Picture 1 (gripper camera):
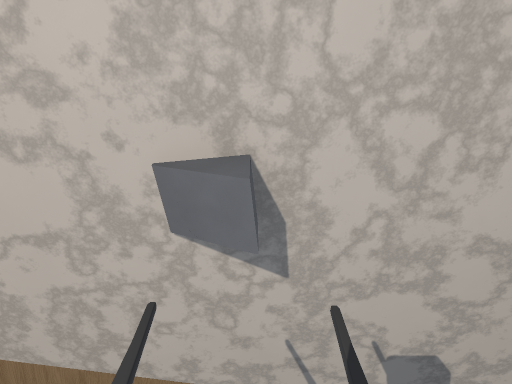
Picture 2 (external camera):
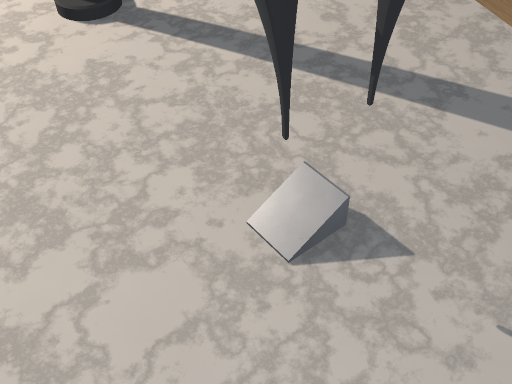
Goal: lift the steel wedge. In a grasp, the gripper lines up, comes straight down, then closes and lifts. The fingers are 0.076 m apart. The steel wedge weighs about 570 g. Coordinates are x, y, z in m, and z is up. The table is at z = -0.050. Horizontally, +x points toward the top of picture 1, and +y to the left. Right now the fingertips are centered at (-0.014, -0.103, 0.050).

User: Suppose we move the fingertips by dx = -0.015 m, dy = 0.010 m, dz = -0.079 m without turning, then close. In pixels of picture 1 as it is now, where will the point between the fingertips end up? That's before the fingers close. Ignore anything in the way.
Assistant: (232, 227)

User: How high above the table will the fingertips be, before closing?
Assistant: 0.022 m

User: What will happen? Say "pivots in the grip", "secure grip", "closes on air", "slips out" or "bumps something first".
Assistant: slips out
